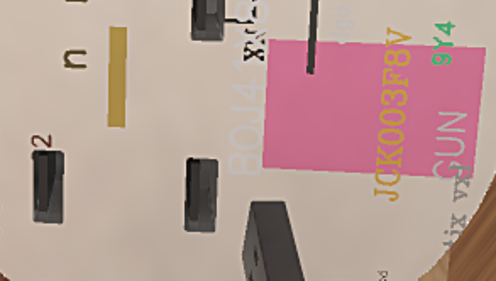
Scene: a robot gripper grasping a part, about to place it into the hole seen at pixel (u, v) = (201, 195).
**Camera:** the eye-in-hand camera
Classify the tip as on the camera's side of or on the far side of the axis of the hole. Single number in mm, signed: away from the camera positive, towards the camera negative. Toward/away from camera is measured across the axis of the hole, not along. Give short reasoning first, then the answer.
Tip at [262, 228], hole at [201, 195]
Gap along the axis ≈ 13.9 mm
Pushed straight in, it lands at [249, 171]
Its miss has a component of 18.0 px towards the camera
Scale that way ≈ 6.07 px/mm
Offset = 18.0 / 6.07 = 3.0 mm
So: -3.0
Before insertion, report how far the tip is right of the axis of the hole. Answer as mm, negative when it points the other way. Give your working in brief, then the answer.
Tip at [262, 228], hole at [201, 195]
Gap along the axis ≈ 13.9 mm
Pushed straight in, it lands at [249, 171]
Its miss has a component of 51.4 px right
Scale that way ≈ 6.6 px/mm
Offset = 51.4 / 6.6 = 7.8 mm
So: 7.8
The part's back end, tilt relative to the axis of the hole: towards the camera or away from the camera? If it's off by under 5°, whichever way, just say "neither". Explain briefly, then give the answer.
If it were straight, the part would be seen about 35° from end-on
It's seen about 57° from end-on
Its back end leans 57 - 35 = 22° away from the camera, so its tip points towards the camera
So: Away
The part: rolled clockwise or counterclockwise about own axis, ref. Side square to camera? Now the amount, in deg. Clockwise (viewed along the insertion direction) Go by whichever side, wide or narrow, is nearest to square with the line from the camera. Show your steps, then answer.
Across its tip, its midline runs from [245, 228] to [279, 228]
Square to the camera, that would run from [245, 230] to [279, 225]
So it's rolled about 14° clockwise
So: Clockwise, 14°
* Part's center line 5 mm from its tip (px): [270, 263]
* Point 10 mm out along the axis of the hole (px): [205, 236]
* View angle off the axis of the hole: 32°
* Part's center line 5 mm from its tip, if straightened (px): [268, 252]
